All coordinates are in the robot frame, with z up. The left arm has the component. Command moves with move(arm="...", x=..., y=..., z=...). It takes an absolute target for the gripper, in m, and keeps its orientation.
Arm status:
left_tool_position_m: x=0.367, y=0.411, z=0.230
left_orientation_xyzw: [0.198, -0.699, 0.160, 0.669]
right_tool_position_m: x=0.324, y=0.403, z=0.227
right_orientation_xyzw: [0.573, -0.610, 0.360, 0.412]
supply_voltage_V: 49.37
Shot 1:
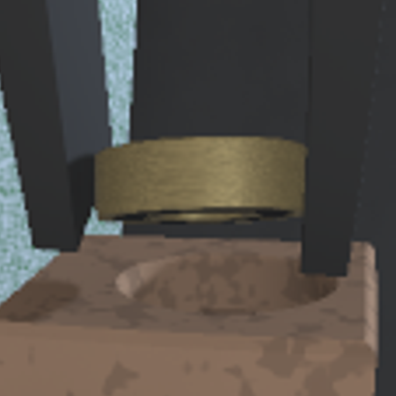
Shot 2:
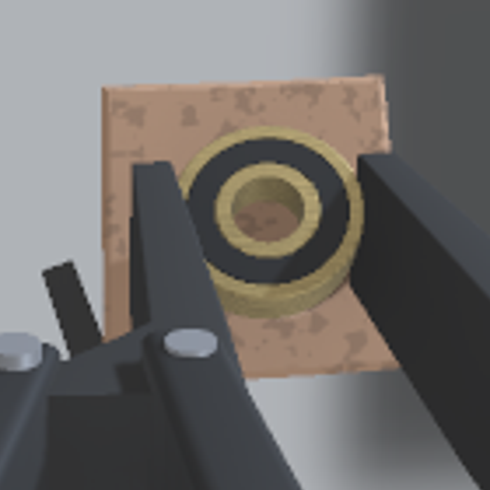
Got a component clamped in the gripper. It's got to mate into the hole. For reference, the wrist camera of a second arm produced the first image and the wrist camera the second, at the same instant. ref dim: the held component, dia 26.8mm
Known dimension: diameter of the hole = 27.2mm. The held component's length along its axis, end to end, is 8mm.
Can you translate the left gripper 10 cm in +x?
move(arm="left", x=0.467, y=0.411, z=0.230)

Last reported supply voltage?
49.37 V
